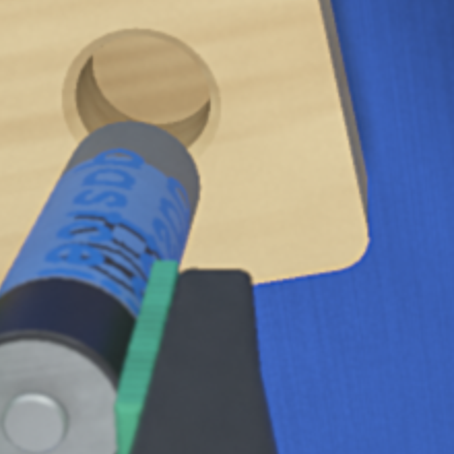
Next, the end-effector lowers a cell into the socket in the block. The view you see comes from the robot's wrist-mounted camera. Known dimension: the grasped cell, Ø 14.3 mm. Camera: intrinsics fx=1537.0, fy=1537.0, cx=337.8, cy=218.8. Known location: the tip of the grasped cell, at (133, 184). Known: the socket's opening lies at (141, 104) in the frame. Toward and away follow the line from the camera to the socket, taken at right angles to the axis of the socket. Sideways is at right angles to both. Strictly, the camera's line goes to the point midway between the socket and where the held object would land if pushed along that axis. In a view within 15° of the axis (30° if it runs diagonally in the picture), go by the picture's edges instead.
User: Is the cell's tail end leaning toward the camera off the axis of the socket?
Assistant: yes

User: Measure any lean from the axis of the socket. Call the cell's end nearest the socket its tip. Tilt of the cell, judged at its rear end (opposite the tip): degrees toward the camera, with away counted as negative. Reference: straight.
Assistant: 3°

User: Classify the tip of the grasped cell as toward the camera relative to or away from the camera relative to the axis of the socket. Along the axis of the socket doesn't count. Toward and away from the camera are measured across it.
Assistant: away

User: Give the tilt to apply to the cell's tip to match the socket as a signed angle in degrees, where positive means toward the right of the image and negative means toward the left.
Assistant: -2°

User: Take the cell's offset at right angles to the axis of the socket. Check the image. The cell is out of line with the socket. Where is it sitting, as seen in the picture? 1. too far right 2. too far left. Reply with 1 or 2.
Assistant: 1

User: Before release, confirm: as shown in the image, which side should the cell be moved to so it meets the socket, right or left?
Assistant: Left

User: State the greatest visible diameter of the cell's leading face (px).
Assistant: 136 px

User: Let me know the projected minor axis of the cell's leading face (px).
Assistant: 124 px

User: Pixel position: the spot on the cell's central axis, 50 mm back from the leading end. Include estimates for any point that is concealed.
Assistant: (37, 417)

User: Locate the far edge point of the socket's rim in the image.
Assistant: (121, 162)

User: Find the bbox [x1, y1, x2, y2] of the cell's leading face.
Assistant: [66, 119, 201, 246]

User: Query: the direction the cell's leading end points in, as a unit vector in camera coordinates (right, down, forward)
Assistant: [0.02, -0.37, 0.93]

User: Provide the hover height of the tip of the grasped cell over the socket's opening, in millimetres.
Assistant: 9.7 mm

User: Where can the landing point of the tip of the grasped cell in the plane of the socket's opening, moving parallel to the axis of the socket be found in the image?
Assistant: (145, 148)

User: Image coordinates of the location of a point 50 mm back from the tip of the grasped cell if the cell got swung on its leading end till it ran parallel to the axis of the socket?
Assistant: (44, 452)
